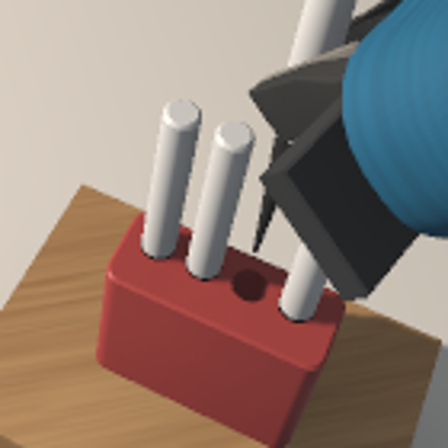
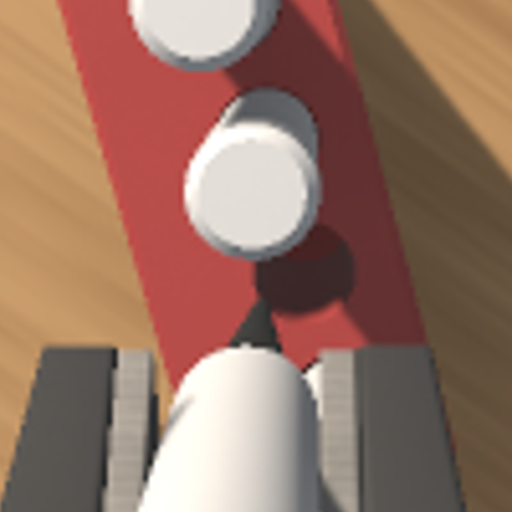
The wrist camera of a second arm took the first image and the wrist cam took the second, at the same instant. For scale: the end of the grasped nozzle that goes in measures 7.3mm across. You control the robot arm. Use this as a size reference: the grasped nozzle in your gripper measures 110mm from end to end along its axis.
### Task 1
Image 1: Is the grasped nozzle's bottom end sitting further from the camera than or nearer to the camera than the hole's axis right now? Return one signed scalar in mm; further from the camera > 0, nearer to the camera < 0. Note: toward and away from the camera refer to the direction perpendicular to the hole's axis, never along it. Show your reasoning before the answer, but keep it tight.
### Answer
Tip at (255, 250), hole at (249, 285)
Gap along the axis ≈ 22.4 mm
Pushed straight in, it lands at (242, 294)
Its miss has a component of 11.0 px nearer to the camera
Scale that way ≈ 2.99 px/mm
Offset = 11.0 / 2.99 = 3.7 mm
Final answer: -3.7
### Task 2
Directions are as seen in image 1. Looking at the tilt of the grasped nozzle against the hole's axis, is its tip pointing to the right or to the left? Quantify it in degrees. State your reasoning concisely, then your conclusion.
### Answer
Tip at (255, 250)
50 mm back along its center line: (291, 132)
If it were straight, that would be at (291, 132)
The difference has a component of 0.0 px to the left
At about 4.34 px/mm, that's 0.0 / 4.34 = 0.0 mm
Its back end leans asin(0.0 / 50) = 0° that way
Final answer: 0°
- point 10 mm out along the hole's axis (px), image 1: (255, 266)
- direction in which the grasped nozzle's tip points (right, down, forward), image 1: [-0.08, 0.68, 0.73]
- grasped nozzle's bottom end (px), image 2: (261, 306)
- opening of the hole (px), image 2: (304, 272)
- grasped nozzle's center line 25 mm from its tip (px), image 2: (255, 352)
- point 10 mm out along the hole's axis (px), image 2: (304, 286)
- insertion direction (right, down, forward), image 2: [0.00, -0.22, 0.97]
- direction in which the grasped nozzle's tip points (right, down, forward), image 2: [0.00, -0.22, 0.97]
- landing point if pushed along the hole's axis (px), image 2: (266, 274)
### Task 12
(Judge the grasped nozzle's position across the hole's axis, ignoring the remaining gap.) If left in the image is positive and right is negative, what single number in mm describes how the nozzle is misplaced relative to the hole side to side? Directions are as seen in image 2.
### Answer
+3.9 mm
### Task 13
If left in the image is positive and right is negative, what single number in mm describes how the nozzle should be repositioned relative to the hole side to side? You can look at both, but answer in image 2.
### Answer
-3.9 mm
